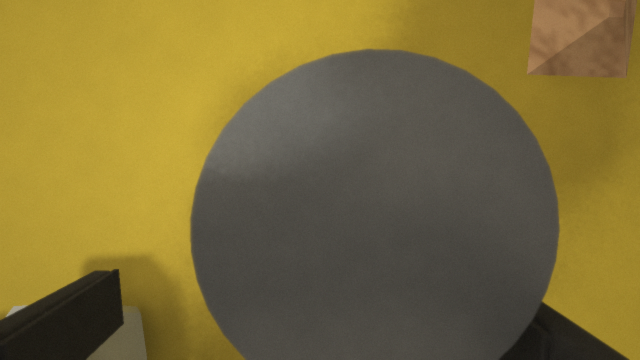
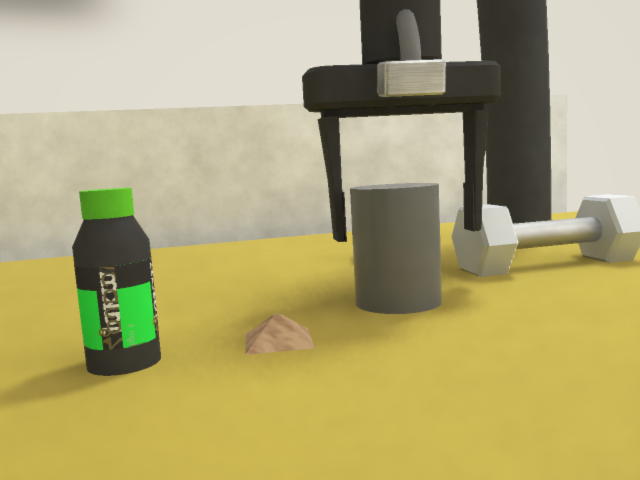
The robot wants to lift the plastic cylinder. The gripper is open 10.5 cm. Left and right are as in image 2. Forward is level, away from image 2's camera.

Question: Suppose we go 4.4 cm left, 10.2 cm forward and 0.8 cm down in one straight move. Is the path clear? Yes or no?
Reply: Yes
